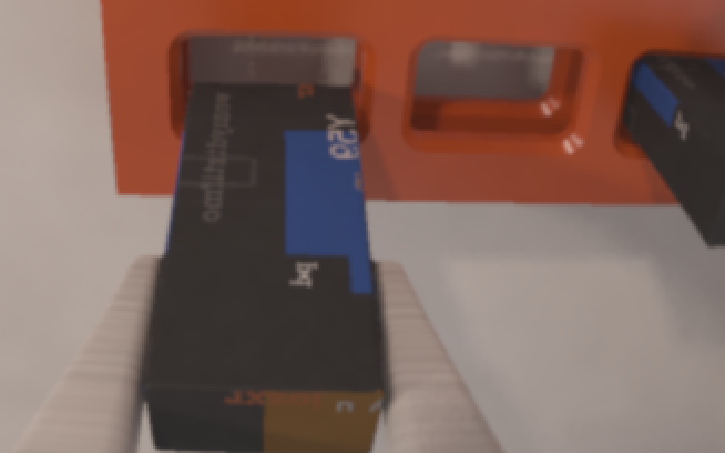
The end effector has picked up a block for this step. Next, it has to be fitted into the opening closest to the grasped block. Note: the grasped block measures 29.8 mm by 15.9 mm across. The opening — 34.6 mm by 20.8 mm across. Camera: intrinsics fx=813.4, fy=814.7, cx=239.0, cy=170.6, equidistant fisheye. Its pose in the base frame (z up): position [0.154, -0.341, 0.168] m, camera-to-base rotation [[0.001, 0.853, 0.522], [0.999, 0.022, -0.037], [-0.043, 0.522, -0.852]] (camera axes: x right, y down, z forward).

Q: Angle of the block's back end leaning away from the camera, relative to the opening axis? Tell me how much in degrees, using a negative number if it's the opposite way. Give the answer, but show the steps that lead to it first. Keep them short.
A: If it were straight, the block would be seen about 28° from end-on
It's seen about 35° from end-on
Its back end leans 35 - 28 = 7° away from the camera, so its tip points towards the camera
=> 7
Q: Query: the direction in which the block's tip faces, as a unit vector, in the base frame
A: [-0.13, 0.00, -0.99]
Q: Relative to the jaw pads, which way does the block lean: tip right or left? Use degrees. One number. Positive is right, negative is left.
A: 0
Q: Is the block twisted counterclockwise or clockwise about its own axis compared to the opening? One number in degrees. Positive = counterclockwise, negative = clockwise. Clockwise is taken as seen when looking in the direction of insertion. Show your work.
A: Across its tip, its midline runs from (192, 116) to (349, 120)
Matched to the opening, that would run from (192, 116) to (349, 120)
So it's rolled about 0°
=> 0
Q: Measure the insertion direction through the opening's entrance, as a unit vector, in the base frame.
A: [0.00, 0.00, -1.00]
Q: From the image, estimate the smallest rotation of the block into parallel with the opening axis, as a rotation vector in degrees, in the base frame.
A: [0, -8, 0]
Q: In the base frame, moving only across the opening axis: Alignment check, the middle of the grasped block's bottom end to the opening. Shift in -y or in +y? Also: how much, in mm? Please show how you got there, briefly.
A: Move right ≈ 0.0 mm, along [0.00, 1.00, 0.00]
Move away from the camera ≈ -5.0 mm, along [1.00, 0.00, 0.00]
y: 0.0 × 1.0 + -5.0 × 0.0 = 0.0 mm
=> 0.0 mm
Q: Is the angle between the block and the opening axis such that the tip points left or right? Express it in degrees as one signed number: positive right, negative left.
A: 0
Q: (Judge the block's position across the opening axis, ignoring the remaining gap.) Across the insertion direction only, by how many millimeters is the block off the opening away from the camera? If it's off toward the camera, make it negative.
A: +5.0 mm
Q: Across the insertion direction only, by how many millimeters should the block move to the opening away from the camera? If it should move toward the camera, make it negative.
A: -5.0 mm
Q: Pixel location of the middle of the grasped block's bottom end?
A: (270, 118)
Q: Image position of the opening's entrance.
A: (271, 91)
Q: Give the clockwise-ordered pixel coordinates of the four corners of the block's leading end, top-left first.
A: (190, 81), (352, 84), (346, 153), (194, 150)
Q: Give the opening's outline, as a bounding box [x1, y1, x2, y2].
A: [177, 39, 367, 142]
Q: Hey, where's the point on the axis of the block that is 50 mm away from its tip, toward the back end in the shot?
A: (266, 322)
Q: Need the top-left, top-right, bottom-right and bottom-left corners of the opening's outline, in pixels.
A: (177, 39), (367, 42), (359, 142), (181, 138)
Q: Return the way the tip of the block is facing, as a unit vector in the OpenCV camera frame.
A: [0.04, -0.63, 0.78]
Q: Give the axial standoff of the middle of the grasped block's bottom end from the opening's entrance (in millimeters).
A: 1.2 mm
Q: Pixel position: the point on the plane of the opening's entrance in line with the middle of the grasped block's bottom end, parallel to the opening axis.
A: (270, 115)
